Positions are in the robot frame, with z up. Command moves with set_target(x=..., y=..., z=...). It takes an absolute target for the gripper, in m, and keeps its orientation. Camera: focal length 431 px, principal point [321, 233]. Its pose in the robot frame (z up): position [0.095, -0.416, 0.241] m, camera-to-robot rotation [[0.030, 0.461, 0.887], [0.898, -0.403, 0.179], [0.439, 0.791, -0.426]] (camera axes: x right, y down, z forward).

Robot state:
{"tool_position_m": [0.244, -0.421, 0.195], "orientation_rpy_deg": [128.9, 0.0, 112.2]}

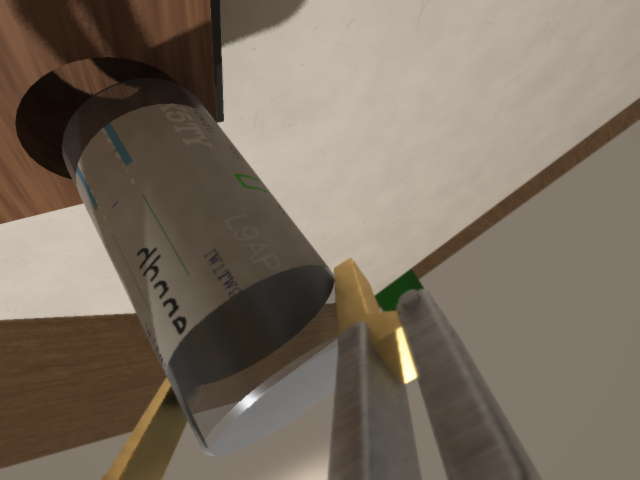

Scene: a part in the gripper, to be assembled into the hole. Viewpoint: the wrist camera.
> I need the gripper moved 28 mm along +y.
set_target(x=0.244, y=-0.393, z=0.195)
